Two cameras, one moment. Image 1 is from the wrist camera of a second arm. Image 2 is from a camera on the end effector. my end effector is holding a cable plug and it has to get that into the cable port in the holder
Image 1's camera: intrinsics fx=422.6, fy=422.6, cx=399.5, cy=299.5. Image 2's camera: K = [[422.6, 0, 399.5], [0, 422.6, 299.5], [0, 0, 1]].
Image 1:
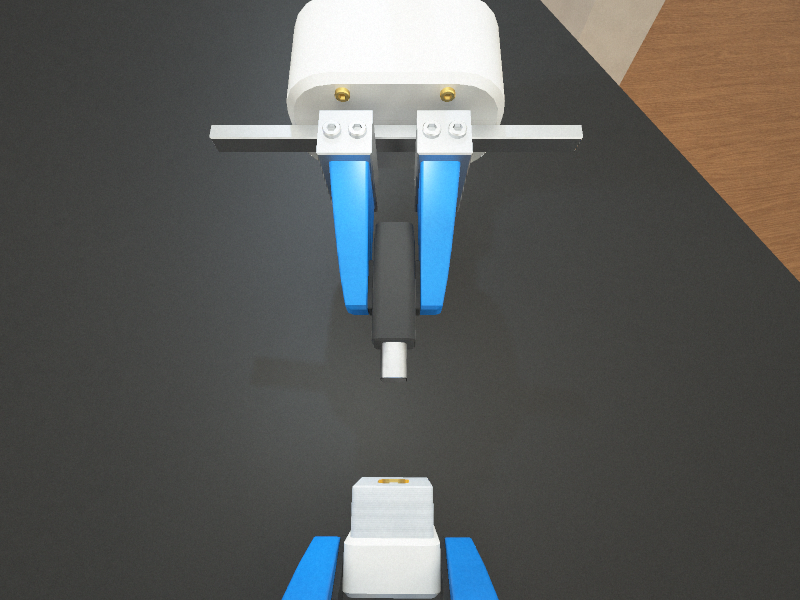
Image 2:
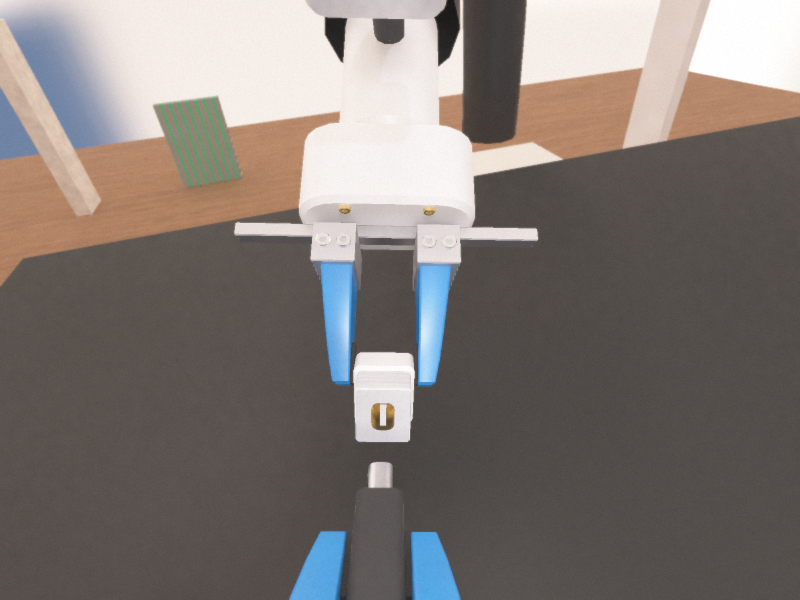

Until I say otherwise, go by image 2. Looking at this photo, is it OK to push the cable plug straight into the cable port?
Yes. It's lined up and straight, so push it straight in.
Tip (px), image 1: [393, 380]
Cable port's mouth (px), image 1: [393, 481]
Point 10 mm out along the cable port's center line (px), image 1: [393, 443]
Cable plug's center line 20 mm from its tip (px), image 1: [394, 316]
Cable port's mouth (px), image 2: [382, 416]
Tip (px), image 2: [381, 476]
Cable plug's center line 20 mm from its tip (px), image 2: [378, 535]
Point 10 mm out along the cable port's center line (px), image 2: [382, 435]
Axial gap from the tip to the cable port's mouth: 28 mm
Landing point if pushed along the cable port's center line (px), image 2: [383, 417]
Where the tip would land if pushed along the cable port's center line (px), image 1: [392, 481]
